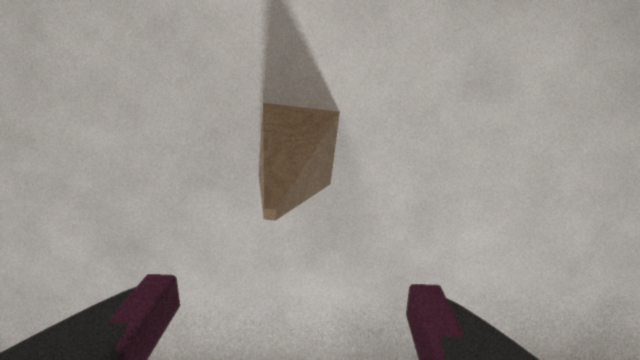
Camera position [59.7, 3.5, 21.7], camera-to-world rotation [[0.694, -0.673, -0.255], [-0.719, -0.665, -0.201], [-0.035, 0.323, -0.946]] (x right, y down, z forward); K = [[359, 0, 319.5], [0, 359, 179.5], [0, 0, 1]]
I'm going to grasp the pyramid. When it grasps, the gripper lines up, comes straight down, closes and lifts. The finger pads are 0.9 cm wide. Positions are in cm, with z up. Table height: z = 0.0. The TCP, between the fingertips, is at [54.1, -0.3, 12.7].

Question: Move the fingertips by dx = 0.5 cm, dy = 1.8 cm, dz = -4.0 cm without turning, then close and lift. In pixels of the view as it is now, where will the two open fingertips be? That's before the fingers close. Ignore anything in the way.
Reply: [191, 193] and [364, 198]

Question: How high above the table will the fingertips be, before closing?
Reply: 8.7 cm

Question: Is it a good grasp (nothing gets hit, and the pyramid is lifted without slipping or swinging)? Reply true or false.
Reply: true

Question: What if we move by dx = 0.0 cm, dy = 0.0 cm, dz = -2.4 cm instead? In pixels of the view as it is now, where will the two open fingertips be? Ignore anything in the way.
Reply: [206, 250] and [393, 256]

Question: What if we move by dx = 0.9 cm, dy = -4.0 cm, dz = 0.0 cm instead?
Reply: [297, 350] and [515, 359]

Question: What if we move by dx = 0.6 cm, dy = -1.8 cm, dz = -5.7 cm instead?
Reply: [268, 229] and [418, 235]

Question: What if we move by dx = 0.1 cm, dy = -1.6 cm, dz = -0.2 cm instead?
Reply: [222, 316] and [441, 325]
